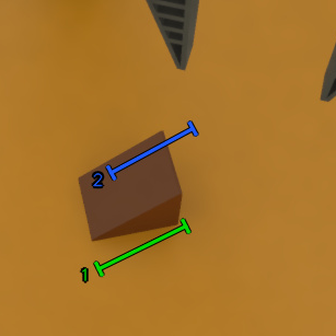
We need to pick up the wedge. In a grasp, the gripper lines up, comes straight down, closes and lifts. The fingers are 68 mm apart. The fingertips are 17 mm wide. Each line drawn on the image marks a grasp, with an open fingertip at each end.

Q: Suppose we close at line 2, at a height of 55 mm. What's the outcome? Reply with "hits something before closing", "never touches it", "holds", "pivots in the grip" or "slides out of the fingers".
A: never touches it
